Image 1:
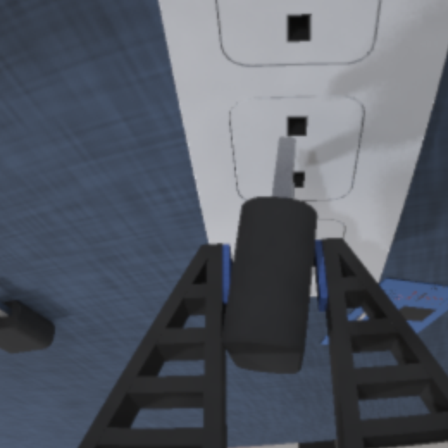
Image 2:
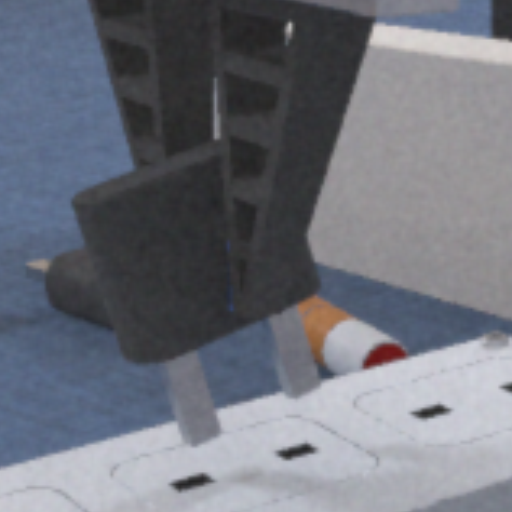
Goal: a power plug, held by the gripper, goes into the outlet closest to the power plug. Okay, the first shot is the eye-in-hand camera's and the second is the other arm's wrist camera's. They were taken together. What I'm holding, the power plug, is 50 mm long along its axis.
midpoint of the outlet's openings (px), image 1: [296, 154]
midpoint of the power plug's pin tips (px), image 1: [287, 167]
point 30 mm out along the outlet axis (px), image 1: [304, 246]
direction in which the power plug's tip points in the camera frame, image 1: [0.12, -0.94, 0.32]
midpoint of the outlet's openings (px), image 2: [245, 466]
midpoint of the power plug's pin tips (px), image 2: [254, 416]
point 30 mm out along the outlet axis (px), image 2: [233, 313]
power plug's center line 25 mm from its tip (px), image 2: [215, 292]
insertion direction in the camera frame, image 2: [0.04, 0.96, 0.26]
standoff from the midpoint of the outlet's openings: 8.0 mm
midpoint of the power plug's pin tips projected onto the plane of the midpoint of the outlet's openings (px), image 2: [257, 456]
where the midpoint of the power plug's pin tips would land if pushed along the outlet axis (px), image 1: [285, 144]
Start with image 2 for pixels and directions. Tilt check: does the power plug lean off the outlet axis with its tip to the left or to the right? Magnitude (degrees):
13° right
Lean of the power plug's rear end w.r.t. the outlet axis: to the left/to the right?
left
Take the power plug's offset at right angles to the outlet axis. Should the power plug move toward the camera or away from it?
toward
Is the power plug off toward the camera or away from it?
away
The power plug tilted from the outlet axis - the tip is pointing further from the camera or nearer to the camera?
nearer
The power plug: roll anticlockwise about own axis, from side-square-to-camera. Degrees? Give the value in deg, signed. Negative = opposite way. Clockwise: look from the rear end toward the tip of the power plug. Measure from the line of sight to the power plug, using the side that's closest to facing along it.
+23
